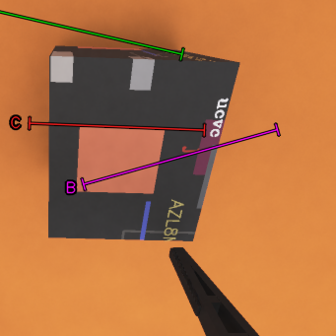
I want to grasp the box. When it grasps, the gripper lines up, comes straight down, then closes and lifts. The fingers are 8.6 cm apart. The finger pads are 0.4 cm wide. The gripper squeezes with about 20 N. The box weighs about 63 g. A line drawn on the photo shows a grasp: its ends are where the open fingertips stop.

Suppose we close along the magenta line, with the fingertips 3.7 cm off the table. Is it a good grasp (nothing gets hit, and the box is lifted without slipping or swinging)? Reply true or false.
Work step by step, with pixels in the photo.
Open fingertips: [83, 184] and [277, 129]
Way in: a finger hits the box at [85, 216].
Answer: false
